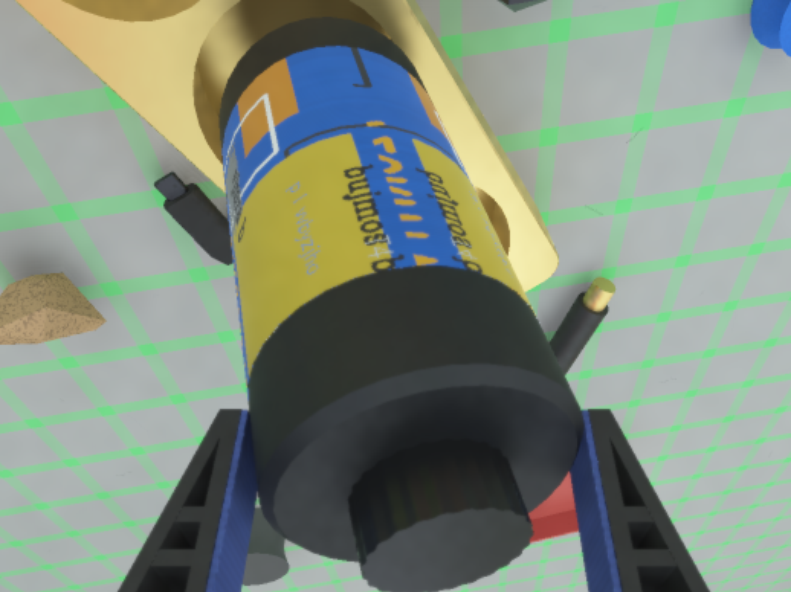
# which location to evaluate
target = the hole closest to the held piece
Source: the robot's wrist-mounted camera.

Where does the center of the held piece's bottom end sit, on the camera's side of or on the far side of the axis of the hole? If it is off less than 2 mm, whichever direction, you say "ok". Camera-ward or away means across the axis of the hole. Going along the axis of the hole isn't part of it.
ok
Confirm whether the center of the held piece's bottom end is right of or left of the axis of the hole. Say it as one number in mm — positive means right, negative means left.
+5
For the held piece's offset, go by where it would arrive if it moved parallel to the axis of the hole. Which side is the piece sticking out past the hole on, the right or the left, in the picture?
right
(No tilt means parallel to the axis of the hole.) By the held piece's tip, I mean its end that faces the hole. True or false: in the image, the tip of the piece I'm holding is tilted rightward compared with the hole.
False
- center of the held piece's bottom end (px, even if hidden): (327, 131)
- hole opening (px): (305, 110)
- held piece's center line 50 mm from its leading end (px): (362, 253)
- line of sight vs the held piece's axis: 29°
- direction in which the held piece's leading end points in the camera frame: [-0.23, -0.80, 0.55]
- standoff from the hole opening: 13 mm
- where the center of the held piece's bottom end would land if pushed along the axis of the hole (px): (323, 106)
